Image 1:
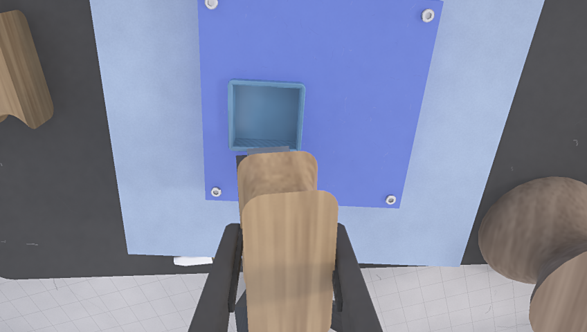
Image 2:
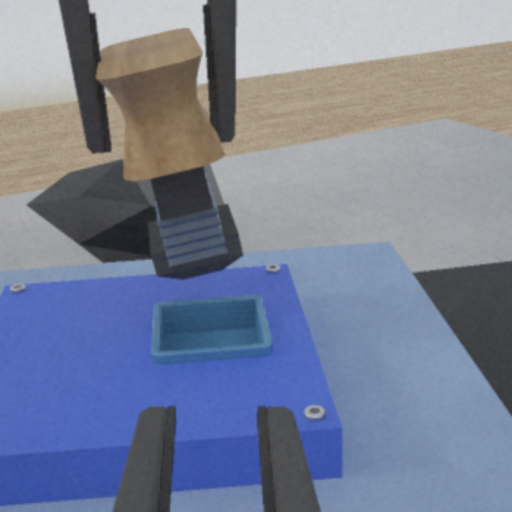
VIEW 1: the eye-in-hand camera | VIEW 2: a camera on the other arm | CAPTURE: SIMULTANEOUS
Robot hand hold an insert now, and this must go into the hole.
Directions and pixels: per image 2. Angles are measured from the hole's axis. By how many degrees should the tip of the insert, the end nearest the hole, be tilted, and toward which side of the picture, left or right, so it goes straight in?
9° to the left
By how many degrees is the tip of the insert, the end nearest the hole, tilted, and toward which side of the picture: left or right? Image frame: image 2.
9° to the right
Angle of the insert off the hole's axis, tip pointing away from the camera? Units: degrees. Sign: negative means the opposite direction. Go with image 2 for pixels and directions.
2
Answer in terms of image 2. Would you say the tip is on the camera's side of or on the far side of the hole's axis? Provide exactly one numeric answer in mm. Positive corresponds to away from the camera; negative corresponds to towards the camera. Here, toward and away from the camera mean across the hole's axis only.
23
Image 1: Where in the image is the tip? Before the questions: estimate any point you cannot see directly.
(266, 174)
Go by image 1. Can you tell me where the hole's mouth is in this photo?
(265, 119)
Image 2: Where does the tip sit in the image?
(201, 267)
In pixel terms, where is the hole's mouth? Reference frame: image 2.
(209, 322)
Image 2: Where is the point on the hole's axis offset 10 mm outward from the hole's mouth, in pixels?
(207, 290)
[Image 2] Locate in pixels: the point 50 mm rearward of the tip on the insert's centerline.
(162, 110)
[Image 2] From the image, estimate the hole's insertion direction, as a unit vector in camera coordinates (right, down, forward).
[0.06, 0.91, 0.42]
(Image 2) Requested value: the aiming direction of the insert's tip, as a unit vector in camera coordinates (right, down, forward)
[0.21, 0.87, 0.44]
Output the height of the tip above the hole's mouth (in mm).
7 mm
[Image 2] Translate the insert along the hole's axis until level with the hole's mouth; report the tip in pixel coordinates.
(202, 288)
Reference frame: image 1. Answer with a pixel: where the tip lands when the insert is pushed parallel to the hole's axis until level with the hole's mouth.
(266, 166)
